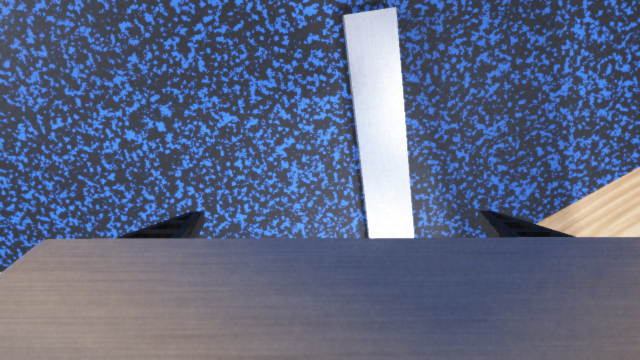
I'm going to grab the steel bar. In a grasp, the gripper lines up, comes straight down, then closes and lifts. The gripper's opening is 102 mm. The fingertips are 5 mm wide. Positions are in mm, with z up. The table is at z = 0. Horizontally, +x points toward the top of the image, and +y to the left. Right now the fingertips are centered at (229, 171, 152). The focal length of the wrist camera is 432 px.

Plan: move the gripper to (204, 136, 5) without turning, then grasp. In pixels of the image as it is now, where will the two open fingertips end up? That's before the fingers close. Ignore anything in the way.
(305, 162) and (448, 162)

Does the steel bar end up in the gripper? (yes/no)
yes

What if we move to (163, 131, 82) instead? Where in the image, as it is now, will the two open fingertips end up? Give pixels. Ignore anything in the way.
(312, 269) and (488, 268)
